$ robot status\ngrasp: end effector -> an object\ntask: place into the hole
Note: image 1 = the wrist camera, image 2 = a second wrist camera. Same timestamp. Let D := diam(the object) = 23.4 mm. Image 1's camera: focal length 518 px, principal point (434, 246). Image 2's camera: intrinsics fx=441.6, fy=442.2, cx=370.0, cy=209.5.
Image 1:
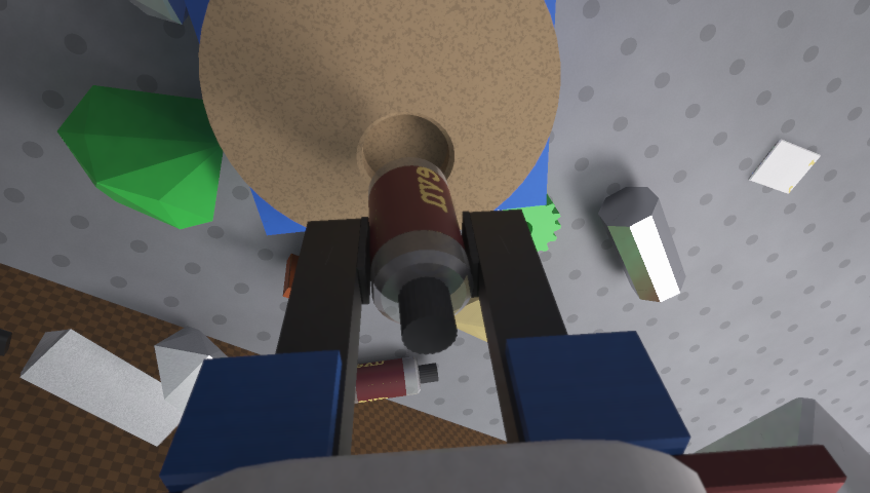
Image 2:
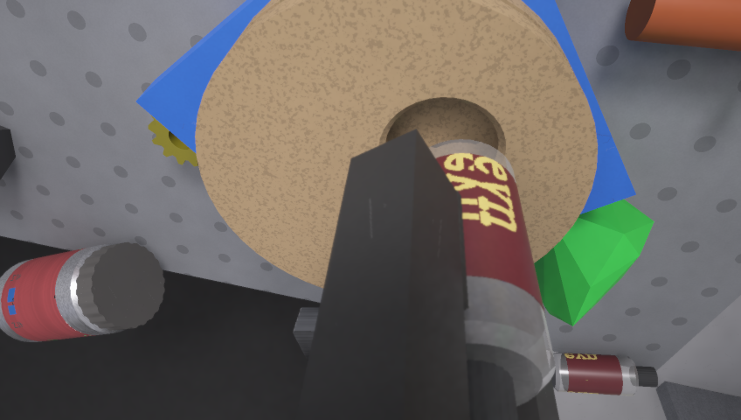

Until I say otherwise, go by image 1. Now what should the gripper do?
Tilt the object's back end 3° left, pivoting on its leading end. Shift the object 3.9 mm to the near side. Then push it straight in.
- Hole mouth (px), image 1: (405, 158)
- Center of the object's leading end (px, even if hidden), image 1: (407, 189)
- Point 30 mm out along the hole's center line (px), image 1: (407, 210)
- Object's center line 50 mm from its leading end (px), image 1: (425, 306)
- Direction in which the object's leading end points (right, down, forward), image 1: [-0.12, -0.60, 0.79]
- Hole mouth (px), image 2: (440, 153)
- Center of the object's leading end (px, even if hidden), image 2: (457, 180)
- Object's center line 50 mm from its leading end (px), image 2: (471, 405)
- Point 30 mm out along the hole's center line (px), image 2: (444, 246)
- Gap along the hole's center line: 12.3 mm
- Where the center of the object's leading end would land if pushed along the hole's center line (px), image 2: (455, 146)
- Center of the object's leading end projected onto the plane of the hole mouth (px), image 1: (407, 169)
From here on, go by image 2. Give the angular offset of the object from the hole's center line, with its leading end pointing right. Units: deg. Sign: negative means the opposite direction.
1
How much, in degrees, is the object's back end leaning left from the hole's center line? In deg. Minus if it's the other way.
1
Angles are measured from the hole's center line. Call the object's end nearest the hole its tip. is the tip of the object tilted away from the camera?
yes
